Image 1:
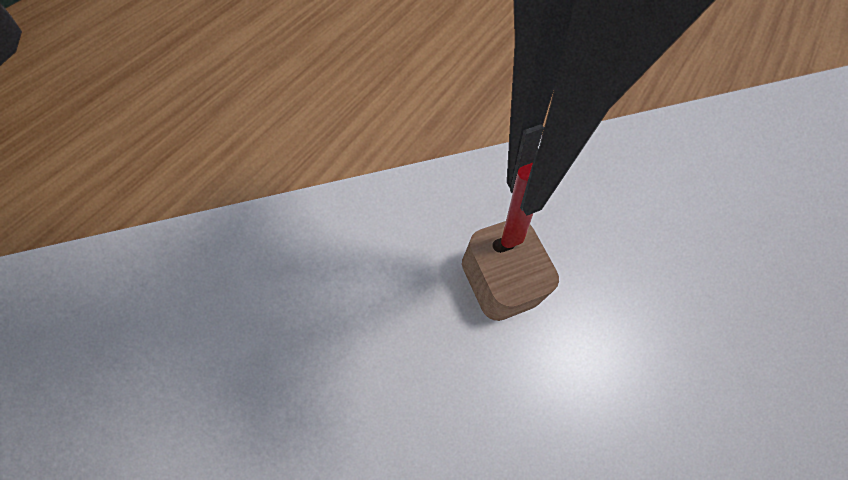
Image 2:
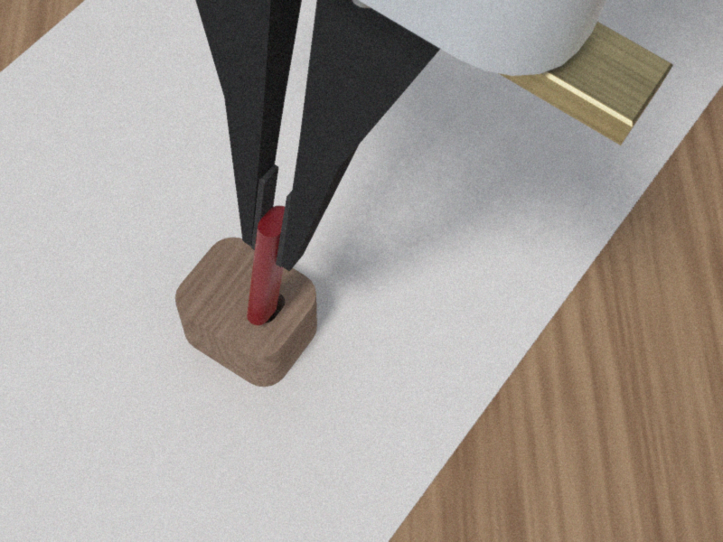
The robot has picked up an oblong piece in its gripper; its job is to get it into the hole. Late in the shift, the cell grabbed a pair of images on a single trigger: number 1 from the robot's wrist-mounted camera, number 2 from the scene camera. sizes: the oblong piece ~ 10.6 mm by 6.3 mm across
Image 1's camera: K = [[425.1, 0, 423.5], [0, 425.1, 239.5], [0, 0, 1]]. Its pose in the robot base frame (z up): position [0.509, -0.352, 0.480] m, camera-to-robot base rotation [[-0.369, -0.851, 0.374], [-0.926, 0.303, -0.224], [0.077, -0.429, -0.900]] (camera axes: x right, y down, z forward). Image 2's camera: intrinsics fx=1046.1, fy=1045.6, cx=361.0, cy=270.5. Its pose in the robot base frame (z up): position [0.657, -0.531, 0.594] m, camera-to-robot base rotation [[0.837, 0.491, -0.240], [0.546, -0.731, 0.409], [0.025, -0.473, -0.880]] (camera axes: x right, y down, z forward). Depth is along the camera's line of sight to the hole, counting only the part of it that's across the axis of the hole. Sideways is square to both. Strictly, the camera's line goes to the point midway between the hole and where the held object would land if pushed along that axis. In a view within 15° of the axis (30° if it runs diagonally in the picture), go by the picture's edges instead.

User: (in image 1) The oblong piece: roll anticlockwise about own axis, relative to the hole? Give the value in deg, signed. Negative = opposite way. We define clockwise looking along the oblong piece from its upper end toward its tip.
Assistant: 0.0

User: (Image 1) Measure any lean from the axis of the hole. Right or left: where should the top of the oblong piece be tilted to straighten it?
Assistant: right

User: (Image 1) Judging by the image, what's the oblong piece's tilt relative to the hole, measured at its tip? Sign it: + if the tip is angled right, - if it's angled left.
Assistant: 7.3°

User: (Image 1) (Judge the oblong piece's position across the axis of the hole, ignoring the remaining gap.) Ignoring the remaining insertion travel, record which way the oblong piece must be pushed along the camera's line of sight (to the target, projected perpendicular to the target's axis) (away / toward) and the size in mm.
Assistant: Toward, 2 mm

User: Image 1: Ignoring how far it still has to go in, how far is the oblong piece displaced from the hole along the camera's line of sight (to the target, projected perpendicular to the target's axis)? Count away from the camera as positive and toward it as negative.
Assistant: +2 mm

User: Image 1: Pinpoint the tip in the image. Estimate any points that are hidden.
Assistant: [512, 239]

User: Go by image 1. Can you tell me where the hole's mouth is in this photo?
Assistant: [504, 244]

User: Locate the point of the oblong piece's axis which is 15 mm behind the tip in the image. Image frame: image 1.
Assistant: [517, 222]

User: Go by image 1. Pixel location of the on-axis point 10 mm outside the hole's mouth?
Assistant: [509, 234]

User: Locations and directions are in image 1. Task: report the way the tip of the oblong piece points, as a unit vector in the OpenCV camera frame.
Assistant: [0.05, 0.47, 0.88]

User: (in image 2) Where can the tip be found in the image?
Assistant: [261, 310]

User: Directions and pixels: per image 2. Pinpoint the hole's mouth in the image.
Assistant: [269, 307]

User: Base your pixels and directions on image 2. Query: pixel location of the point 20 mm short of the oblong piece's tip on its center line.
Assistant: [266, 277]

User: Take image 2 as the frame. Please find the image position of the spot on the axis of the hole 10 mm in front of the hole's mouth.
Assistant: [268, 292]

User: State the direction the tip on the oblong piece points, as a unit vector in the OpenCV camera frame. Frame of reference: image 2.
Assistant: [-0.15, 0.50, 0.85]

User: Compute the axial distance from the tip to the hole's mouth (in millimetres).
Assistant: 3

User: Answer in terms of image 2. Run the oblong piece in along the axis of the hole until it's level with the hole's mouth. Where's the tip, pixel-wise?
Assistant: [262, 315]

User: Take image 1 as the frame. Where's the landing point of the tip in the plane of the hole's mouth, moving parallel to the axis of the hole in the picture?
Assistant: [511, 242]
